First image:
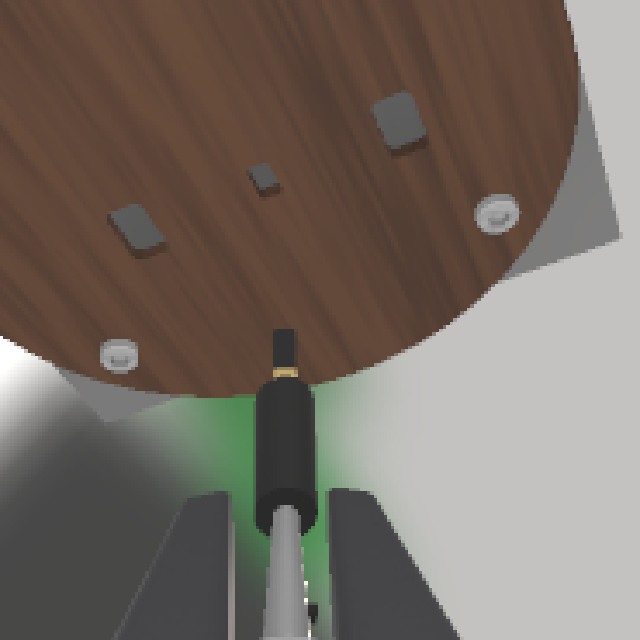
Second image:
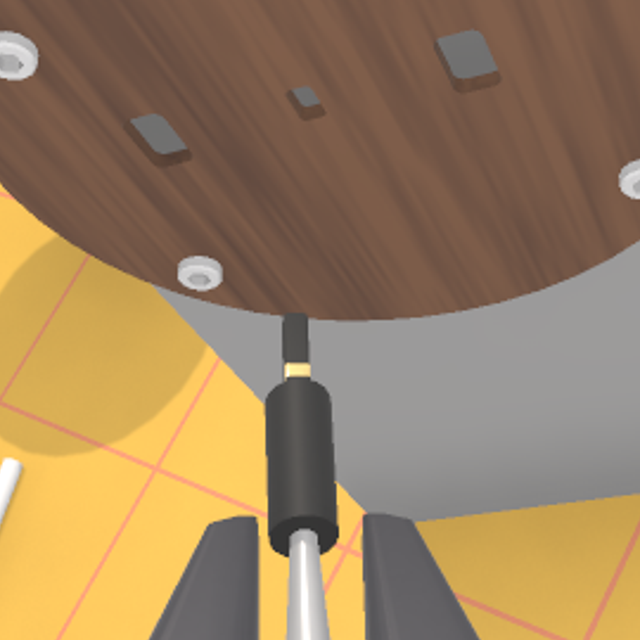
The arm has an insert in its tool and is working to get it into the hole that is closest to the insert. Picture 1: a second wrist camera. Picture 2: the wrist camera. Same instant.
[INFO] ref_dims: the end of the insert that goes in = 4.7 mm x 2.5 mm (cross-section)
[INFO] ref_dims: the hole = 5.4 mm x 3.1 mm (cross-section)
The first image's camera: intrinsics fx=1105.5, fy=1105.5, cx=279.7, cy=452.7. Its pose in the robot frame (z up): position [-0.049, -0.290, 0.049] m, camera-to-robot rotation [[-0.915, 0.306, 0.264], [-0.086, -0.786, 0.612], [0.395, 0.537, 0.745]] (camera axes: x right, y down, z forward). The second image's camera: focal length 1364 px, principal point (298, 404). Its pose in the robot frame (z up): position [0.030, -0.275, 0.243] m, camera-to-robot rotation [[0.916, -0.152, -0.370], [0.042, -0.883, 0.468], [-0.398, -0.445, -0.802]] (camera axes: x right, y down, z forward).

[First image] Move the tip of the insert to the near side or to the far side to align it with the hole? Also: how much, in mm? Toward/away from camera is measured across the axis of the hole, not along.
0 mm

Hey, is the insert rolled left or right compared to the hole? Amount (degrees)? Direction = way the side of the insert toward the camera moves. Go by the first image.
26 degrees right

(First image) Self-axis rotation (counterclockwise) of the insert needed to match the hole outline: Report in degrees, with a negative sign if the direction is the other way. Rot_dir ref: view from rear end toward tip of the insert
26
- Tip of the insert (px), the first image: (284, 341)
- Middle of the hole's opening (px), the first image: (264, 181)
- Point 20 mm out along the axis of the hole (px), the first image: (277, 287)
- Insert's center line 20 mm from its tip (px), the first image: (285, 486)
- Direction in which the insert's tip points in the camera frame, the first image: [-0.01, -0.81, 0.59]
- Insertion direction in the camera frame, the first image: [-0.09, -0.79, 0.61]
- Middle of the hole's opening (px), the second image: (305, 103)
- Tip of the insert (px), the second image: (294, 325)
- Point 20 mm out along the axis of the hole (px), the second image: (298, 253)
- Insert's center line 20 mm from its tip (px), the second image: (302, 503)
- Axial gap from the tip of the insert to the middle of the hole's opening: 29 mm
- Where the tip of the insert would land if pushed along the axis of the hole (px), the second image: (305, 103)
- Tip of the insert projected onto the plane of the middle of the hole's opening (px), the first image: (264, 181)

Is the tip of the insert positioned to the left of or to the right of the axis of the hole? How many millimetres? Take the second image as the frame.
0 mm
